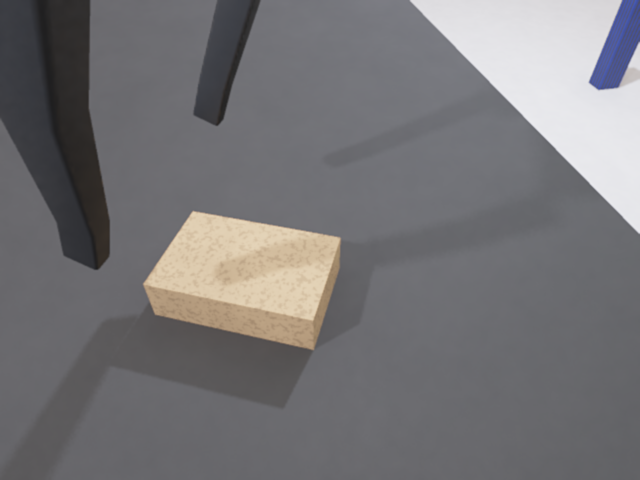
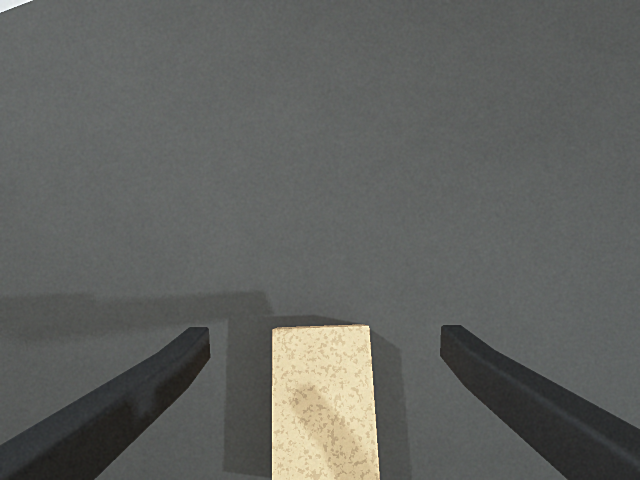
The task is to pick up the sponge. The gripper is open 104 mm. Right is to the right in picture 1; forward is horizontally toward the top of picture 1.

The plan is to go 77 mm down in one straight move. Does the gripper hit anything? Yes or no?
Yes
